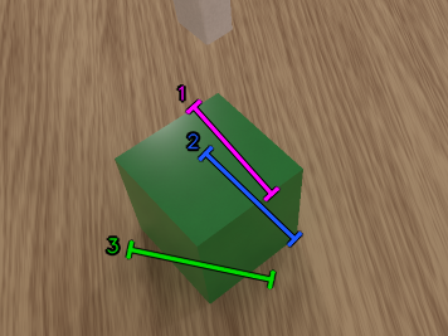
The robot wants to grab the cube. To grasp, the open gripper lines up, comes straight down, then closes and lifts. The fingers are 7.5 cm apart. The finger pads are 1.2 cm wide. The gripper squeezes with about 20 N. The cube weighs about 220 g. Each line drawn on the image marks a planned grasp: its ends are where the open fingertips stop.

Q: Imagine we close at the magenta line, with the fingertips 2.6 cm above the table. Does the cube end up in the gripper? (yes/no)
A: no
